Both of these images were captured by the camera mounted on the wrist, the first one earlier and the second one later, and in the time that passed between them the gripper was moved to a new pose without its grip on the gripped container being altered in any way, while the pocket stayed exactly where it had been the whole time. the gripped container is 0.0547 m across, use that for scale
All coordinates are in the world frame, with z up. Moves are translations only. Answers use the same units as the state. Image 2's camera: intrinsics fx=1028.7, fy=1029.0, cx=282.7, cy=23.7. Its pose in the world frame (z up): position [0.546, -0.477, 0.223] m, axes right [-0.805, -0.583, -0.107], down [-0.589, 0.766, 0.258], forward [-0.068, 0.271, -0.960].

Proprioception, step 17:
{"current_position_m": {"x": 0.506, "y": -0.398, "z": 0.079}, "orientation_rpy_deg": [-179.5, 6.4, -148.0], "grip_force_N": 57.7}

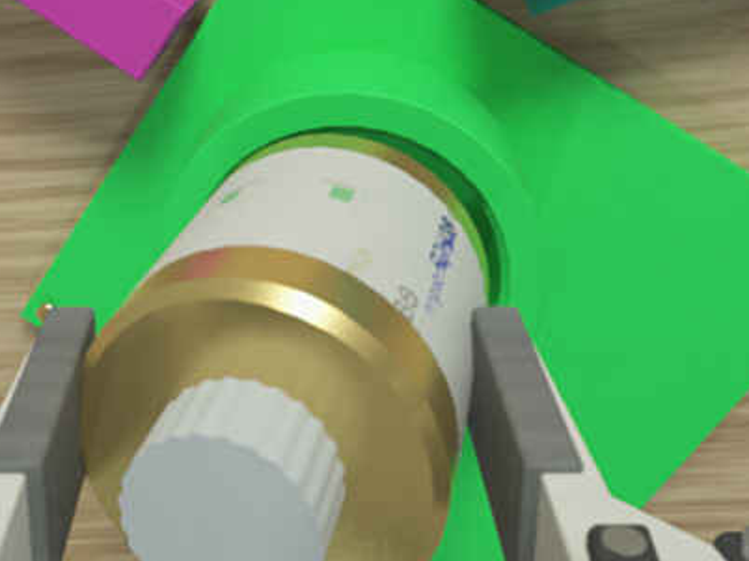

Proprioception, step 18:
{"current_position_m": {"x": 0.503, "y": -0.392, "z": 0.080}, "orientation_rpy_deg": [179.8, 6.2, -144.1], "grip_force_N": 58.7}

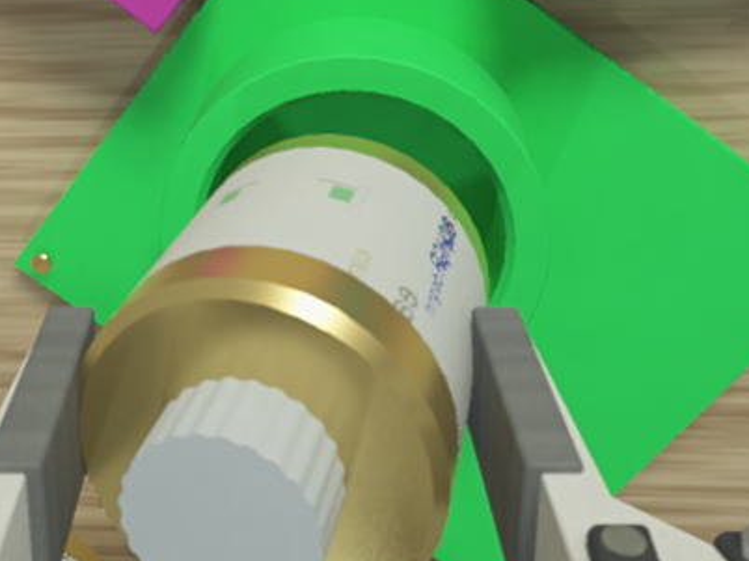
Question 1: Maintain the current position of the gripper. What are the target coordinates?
{"x": 0.503, "y": -0.392, "z": 0.080}

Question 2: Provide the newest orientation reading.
[179.8, 6.2, -144.1]

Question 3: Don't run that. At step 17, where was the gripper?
{"x": 0.506, "y": -0.398, "z": 0.079}

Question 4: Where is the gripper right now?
{"x": 0.503, "y": -0.392, "z": 0.080}

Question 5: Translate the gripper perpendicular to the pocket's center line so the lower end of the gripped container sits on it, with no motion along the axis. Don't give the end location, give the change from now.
{"x": -0.002, "y": 0.000, "z": 0.000}
